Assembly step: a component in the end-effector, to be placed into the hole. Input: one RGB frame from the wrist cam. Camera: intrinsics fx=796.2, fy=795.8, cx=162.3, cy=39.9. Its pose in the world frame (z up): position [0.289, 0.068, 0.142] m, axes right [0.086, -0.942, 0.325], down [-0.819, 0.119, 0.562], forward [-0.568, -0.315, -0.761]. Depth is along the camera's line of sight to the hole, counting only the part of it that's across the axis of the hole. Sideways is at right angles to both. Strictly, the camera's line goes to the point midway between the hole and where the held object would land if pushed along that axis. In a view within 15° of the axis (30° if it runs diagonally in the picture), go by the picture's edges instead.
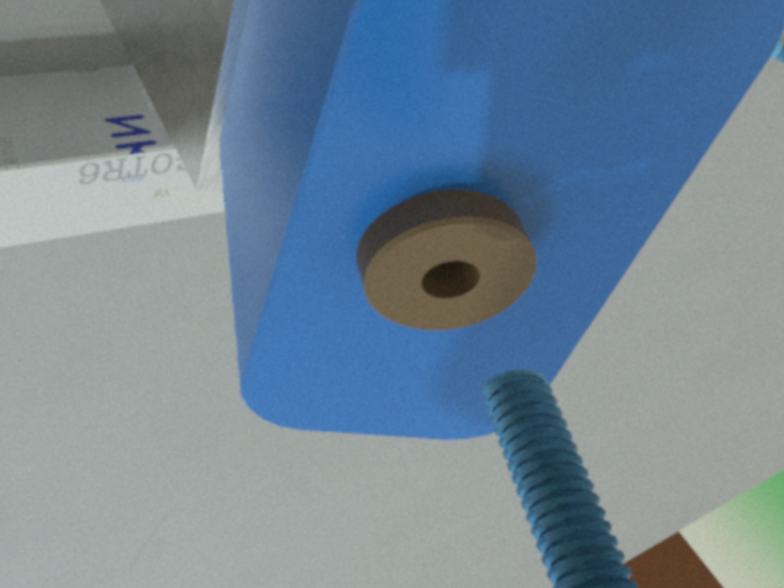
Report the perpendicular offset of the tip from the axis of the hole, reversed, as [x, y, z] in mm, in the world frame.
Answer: [-3.8, -0.2, 0.1]
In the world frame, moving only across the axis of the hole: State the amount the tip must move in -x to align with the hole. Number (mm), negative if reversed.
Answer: 4
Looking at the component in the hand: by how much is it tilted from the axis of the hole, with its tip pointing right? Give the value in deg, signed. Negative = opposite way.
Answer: 0
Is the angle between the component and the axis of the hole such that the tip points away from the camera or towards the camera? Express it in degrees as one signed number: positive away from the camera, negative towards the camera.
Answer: -3
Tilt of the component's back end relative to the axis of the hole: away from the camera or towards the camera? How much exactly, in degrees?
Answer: away, 3°
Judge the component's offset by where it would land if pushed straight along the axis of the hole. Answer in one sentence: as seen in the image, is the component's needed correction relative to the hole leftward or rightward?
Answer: Its needed correction is leftward.
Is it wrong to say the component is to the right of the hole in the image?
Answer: No
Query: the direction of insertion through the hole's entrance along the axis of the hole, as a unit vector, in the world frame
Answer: [-0.01, -0.33, -0.94]
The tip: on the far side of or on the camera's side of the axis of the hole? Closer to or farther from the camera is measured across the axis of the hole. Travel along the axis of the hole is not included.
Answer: camera's side
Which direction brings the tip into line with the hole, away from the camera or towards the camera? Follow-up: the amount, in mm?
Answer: away, 3 mm
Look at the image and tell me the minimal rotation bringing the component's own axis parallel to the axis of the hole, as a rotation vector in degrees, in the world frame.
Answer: [-2, 2, -1]
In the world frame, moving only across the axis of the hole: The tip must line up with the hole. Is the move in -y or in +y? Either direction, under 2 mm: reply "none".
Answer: none
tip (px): (513, 385)
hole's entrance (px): (450, 280)
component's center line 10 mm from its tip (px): (571, 530)
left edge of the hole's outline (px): (422, 287)
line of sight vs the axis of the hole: 53°
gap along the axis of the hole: 13 mm
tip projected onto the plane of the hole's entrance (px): (460, 251)
